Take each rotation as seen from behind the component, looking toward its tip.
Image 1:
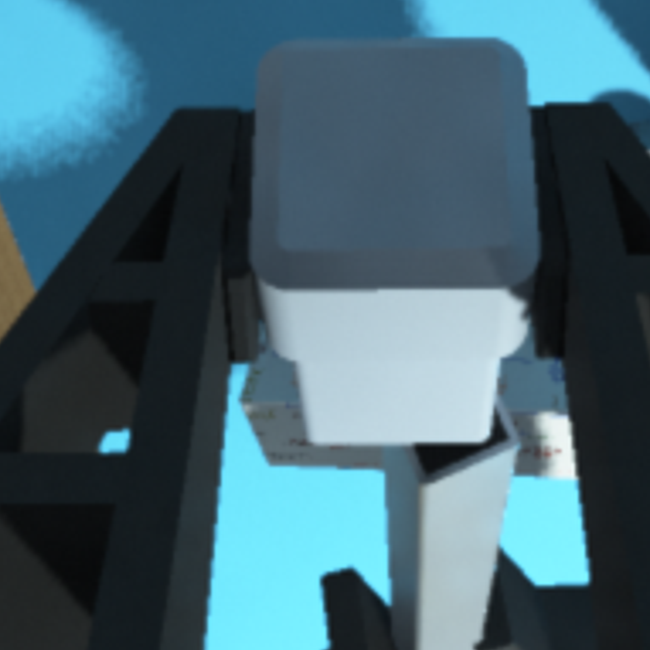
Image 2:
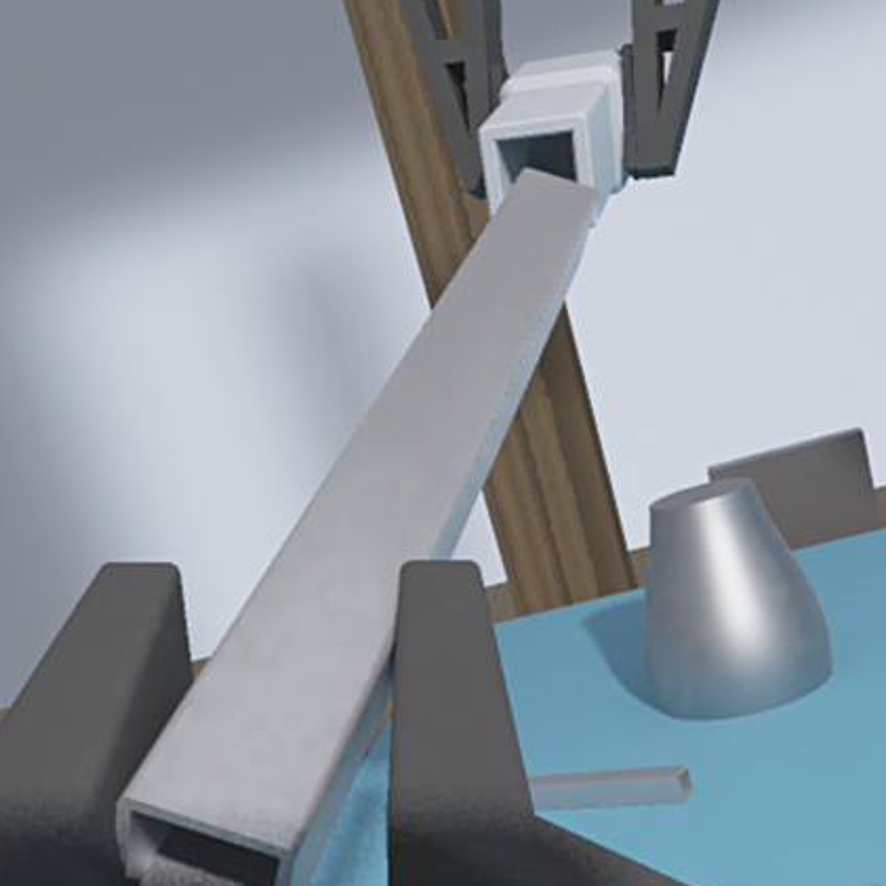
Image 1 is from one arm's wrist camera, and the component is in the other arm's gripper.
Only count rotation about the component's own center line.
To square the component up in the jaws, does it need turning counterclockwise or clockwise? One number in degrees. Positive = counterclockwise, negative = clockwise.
+13
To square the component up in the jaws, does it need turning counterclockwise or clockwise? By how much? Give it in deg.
Counterclockwise, 13°
